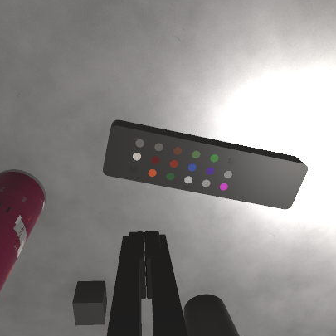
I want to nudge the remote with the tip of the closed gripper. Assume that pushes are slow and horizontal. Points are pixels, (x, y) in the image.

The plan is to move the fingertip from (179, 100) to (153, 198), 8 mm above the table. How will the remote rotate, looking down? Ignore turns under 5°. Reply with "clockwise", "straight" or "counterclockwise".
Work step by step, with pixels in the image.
In the image, it goes mostly down.
The center of mass is at (203, 165).
The push's line passes left of the center of mass.
Pushing down, left of the center of mass, turns it counterclockwise.
Answer: counterclockwise
